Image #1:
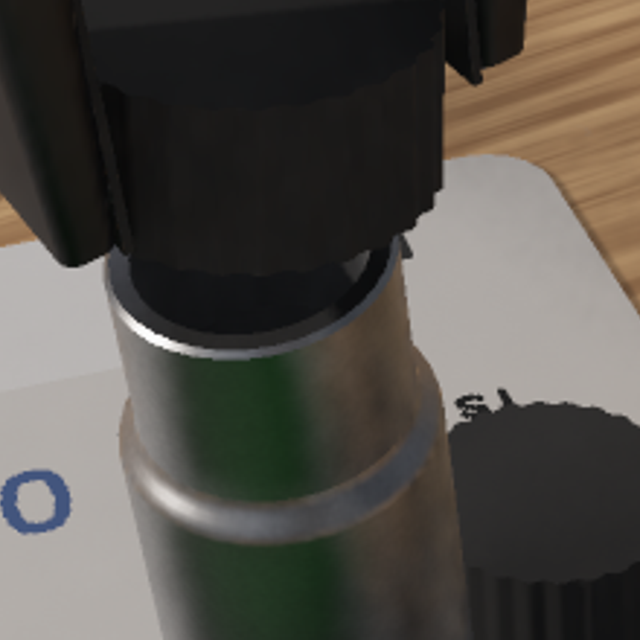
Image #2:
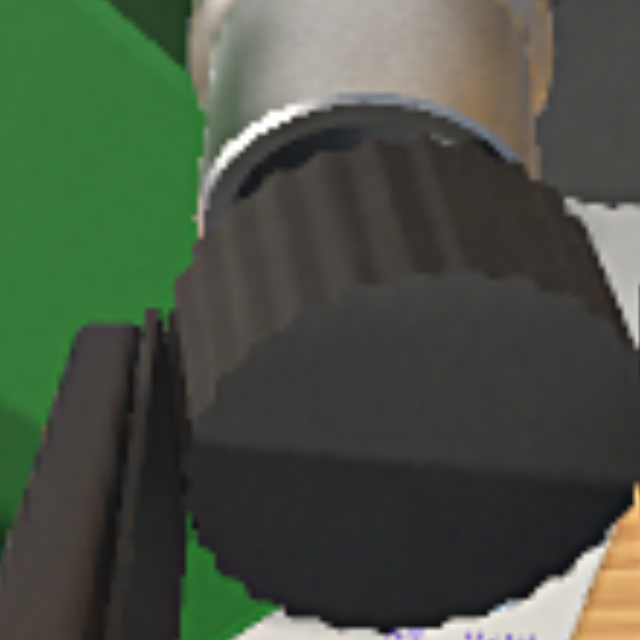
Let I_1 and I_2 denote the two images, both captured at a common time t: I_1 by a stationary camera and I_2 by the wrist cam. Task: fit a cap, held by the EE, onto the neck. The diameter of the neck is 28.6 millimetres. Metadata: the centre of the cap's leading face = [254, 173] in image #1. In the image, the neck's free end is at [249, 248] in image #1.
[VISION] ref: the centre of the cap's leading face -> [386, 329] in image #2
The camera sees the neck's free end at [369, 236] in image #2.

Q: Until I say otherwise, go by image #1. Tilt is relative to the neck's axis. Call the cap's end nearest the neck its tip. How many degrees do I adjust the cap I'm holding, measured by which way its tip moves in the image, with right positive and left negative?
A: 7°
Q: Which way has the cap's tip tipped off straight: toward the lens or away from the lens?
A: Toward the lens, by 9°.
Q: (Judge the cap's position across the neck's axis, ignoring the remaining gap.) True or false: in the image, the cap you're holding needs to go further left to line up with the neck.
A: True
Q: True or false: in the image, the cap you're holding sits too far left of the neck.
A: False
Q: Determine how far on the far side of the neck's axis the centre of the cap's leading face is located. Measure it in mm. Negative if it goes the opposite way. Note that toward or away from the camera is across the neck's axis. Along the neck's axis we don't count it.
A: -0.6
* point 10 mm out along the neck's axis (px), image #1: [235, 169]
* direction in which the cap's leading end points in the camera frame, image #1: [0.04, 0.89, 0.45]
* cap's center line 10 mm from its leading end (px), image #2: [408, 409]
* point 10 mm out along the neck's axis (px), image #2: [368, 322]
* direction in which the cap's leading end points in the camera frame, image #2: [-0.17, -0.67, 0.72]
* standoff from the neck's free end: 9.6 mm
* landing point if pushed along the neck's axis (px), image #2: [386, 246]
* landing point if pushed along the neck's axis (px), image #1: [267, 249]
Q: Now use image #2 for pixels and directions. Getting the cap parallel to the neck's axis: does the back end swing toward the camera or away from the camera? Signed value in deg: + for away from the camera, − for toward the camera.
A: 7
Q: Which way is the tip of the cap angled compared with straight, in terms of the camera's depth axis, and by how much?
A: Away from the camera, 7°
